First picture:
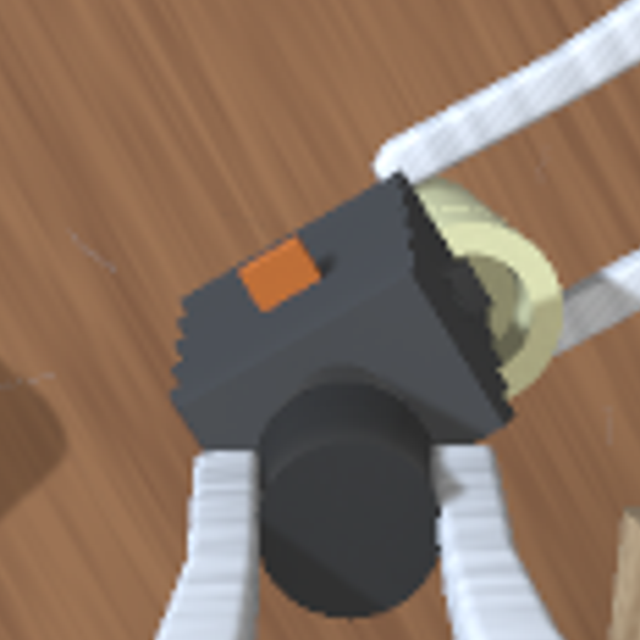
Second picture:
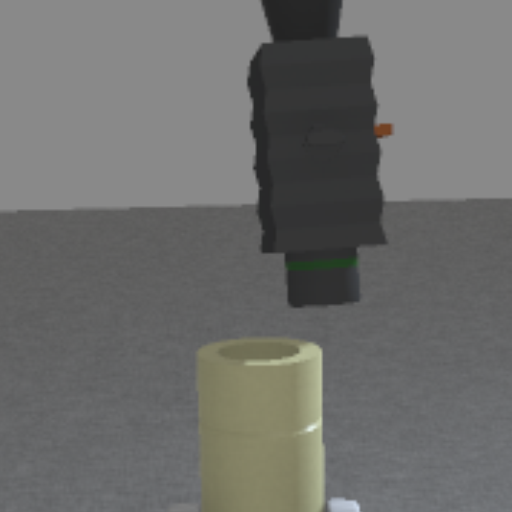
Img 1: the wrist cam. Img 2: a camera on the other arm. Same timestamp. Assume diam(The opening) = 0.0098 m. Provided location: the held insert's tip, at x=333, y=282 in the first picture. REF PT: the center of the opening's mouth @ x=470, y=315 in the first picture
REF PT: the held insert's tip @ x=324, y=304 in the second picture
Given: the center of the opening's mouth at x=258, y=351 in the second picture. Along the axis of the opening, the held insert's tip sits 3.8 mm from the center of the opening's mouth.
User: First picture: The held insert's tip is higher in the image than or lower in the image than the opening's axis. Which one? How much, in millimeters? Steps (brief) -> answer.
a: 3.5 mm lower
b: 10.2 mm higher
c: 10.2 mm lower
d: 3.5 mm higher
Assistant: Tip at x=333, y=282, opening at x=470, y=315
Gap along the axis ≈ 3.8 mm
Pushed straight in, it lands at x=327, y=274
Its miss has a component of 43.9 px toward the top of the picture
Scale that way ≈ 12.7 px/mm
Offset = 43.9 / 12.7 = 3.5 mm
Final answer: d
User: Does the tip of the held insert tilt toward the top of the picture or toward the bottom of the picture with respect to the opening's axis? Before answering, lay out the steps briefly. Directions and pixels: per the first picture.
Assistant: Tip at x=333, y=282
50 mm back along its center line: x=348, y=525
If it were straight, that would be at x=440, y=431
The difference has a component of 93.9 px toward the bottom of the picture
At about 16.6 px/mm, that's 93.9 / 16.6 = 5.7 mm
Its back end leans asin(5.7 / 50) = 7° that way, so its tip points toward the top of the picture
Final answer: Up
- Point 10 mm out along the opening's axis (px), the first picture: x=494, y=340
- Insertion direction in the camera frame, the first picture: [-0.09, -0.17, 0.98]
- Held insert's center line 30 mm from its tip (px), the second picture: x=306, y=57
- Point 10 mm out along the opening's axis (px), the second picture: x=257, y=267
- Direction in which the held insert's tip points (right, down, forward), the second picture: [0.08, 0.99, 0.08]
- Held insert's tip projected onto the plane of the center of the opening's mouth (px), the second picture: x=324, y=333
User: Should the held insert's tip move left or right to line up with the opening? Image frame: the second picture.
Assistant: Left
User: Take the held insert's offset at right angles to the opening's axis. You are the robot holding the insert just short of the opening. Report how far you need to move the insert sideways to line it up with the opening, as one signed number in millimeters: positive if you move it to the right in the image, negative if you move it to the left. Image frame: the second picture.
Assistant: -8.0 mm
